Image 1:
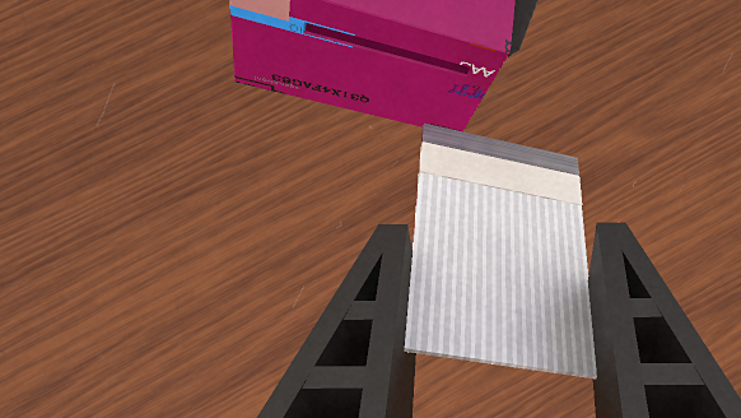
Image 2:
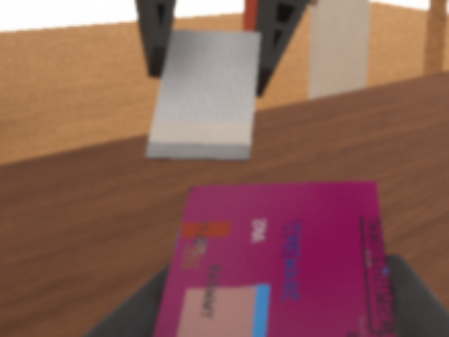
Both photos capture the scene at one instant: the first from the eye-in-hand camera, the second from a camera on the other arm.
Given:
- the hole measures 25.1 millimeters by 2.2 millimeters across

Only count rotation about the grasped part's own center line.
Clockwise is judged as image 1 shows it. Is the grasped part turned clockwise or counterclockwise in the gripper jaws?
clockwise
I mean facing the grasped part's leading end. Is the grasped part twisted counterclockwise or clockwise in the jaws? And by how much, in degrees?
16° counterclockwise
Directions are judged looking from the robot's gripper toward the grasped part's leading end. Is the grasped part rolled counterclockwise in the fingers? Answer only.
no
